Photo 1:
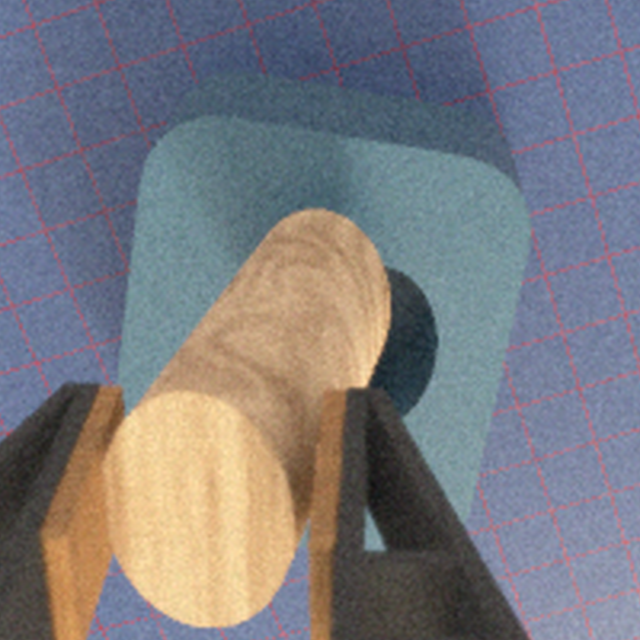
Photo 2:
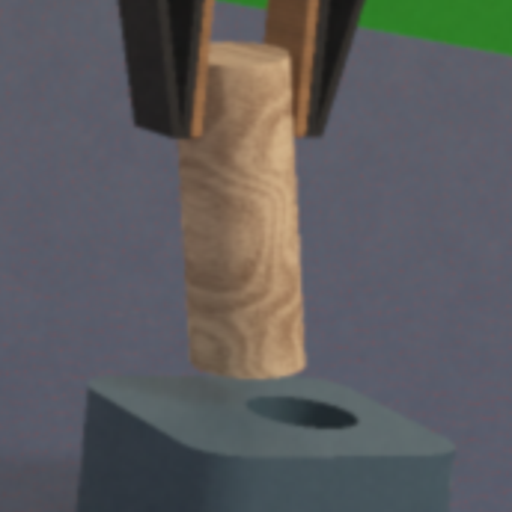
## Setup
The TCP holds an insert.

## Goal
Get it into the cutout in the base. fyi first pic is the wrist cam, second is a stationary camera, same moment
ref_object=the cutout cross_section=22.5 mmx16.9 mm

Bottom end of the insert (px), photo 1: (318, 302)
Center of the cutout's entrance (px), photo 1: (366, 351)
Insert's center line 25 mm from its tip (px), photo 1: (267, 391)
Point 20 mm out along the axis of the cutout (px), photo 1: (363, 428)
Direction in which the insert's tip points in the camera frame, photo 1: [0.13, -0.30, 0.95]
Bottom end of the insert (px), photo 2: (247, 362)
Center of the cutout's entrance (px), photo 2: (302, 412)
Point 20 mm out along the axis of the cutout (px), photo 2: (314, 289)
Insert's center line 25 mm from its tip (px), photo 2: (239, 210)
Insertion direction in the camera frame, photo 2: [-0.09, 0.99, 0.13]
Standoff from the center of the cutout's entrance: 6 mm
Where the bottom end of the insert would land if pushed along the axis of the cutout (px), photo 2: (243, 400)
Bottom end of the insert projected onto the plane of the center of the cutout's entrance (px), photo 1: (321, 282)

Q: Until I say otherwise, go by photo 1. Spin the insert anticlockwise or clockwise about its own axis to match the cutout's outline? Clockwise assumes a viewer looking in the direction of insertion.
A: Clockwise

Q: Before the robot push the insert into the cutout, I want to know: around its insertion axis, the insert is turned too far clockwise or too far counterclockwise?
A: Too far counterclockwise

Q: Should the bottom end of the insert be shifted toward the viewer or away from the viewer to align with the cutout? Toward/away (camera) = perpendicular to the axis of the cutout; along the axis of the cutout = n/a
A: Away

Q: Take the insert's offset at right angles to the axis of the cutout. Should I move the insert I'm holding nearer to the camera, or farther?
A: I should move it farther.
